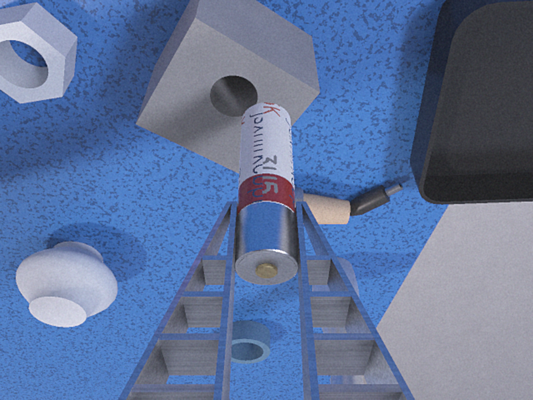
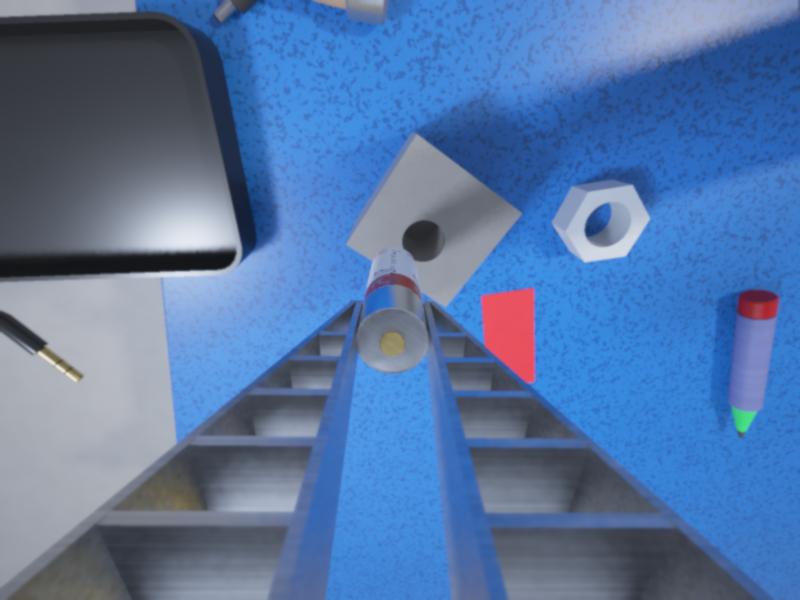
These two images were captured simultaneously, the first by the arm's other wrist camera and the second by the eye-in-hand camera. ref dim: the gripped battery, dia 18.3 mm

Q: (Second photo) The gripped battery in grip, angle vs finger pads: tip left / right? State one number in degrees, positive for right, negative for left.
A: 0
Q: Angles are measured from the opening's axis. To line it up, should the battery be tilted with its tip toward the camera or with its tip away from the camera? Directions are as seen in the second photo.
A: Tilt it 4° with its tip toward the camera.
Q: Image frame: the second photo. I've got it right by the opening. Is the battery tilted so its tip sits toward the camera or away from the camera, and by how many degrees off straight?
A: Tip away from the camera, 4°
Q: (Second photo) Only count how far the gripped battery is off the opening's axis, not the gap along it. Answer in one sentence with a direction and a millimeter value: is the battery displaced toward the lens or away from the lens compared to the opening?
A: It is displaced 3 mm away from the lens.
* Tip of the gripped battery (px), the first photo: (266, 121)
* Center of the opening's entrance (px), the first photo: (233, 96)
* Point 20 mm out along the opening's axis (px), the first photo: (231, 125)
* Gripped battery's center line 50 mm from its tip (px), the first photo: (266, 227)
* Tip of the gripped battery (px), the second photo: (394, 269)
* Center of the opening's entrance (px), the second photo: (423, 241)
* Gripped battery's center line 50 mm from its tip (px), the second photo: (392, 318)
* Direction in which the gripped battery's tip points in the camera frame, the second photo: [-0.01, -0.36, 0.93]
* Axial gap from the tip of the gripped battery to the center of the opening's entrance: 24 mm
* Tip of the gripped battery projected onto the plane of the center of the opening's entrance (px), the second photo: (394, 250)
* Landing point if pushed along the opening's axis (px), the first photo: (266, 87)
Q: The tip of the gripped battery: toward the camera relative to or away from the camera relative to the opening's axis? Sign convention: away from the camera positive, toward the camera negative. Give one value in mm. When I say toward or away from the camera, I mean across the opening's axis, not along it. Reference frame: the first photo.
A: -5
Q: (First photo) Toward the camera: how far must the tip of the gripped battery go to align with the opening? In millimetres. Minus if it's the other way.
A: -5
